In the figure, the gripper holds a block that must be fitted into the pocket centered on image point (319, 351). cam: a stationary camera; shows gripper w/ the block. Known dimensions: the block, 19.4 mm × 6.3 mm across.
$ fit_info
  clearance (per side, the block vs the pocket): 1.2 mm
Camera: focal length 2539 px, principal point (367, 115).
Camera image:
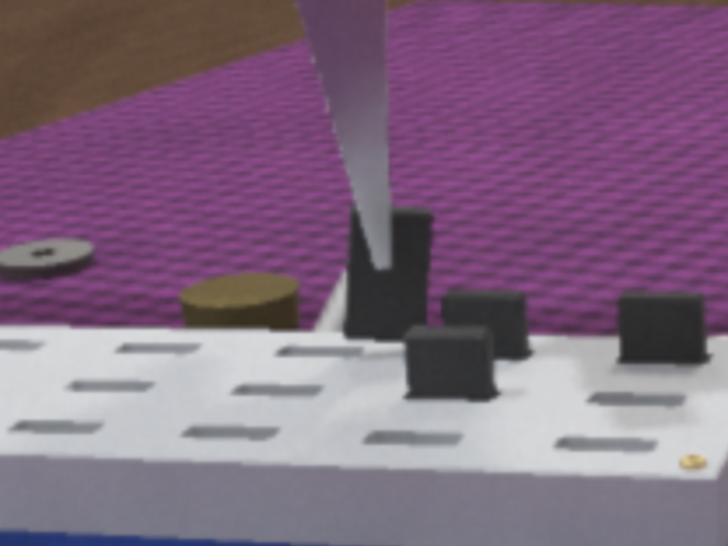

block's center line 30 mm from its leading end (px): (391, 217)
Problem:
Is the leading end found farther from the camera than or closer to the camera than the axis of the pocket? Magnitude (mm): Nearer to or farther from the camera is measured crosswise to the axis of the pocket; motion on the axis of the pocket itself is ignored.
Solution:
Hard to tell from this view: somewhere between 11.0 mm closer and 2.0 mm farther. A closer look or another angle would help.
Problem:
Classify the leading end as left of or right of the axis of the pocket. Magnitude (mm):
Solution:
right, 15.6 mm
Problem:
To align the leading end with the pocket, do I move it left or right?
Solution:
left
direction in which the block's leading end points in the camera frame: [-0.06, 0.97, 0.24]
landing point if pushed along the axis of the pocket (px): (385, 353)
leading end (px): (383, 339)
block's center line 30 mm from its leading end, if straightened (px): (373, 216)
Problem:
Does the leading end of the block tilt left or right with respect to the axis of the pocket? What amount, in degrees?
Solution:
left, 8°
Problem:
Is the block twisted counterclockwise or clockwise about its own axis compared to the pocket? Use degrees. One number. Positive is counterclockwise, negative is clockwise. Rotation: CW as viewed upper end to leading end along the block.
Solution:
19
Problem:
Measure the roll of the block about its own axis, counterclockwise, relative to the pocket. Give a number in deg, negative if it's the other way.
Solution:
19
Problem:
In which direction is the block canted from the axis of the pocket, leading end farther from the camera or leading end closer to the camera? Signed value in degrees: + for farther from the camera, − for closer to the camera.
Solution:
2
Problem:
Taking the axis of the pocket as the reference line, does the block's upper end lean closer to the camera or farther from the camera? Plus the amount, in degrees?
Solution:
closer, 2°
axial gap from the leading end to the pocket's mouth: 3.5 mm
